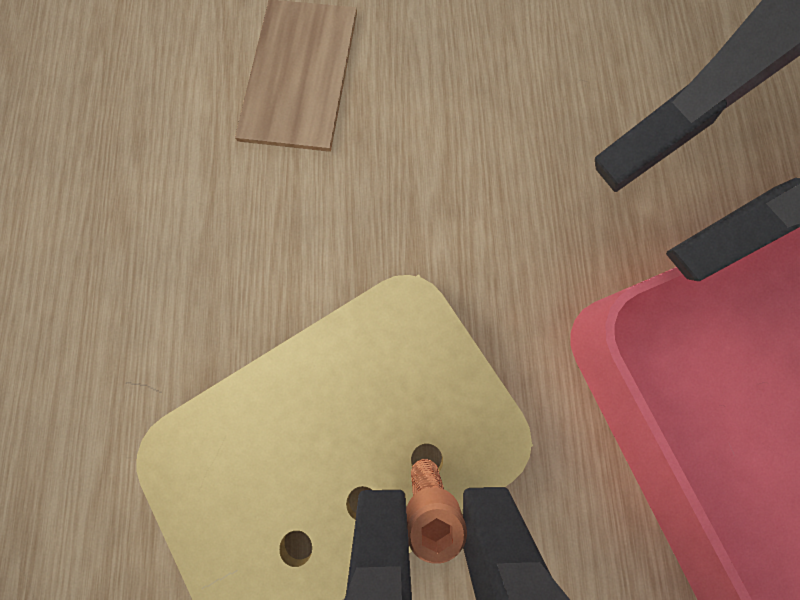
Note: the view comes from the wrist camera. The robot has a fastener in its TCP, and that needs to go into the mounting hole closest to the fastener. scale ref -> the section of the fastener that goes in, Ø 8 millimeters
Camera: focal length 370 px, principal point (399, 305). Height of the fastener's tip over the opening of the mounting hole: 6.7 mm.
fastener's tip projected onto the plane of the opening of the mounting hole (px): (423, 467)
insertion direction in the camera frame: [0.03, 0.19, 0.98]
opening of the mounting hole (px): (426, 460)
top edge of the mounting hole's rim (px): (426, 443)

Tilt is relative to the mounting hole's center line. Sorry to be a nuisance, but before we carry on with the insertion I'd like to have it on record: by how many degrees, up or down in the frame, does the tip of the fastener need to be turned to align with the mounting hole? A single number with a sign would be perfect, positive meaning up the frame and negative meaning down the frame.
-11°
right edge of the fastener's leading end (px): (438, 472)
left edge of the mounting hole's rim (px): (410, 460)

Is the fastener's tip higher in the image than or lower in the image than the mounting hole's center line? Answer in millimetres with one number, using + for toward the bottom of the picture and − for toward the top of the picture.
+1.8

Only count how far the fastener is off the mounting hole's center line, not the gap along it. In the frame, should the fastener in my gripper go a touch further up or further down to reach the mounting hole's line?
up
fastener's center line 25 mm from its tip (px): (435, 526)

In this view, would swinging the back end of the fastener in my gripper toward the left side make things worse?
No
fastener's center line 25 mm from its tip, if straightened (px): (429, 503)
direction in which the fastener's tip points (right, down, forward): [-0.02, 0.00, 1.00]
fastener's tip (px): (424, 472)
